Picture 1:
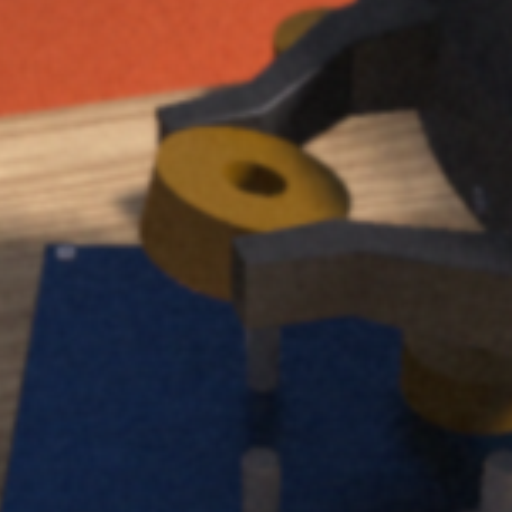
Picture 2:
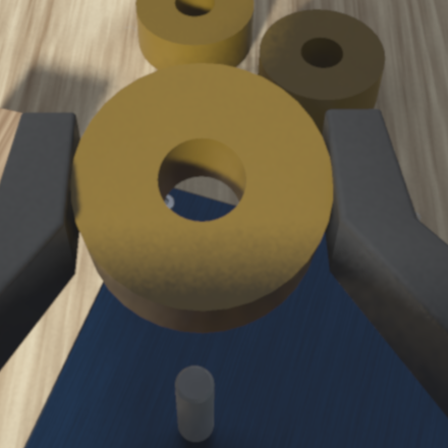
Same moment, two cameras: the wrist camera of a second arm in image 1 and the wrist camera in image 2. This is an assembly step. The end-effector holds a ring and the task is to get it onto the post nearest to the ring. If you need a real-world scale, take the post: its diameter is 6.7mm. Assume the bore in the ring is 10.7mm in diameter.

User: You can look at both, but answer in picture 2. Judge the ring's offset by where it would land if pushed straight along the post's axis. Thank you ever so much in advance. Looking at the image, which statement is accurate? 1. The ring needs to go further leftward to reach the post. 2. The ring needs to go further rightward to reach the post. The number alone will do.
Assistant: 1
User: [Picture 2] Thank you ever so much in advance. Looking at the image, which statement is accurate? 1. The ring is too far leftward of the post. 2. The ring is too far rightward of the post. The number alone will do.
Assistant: 2
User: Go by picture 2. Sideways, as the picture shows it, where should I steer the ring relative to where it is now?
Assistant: Further left
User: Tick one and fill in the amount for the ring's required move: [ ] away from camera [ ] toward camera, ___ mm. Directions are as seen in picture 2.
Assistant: Toward camera, 4.2 mm
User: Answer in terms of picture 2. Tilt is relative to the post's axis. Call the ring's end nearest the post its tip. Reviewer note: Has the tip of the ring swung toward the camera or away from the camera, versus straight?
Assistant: The tip has swung 15.2° away from the camera.
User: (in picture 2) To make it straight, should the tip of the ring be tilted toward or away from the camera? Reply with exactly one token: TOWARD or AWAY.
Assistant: TOWARD
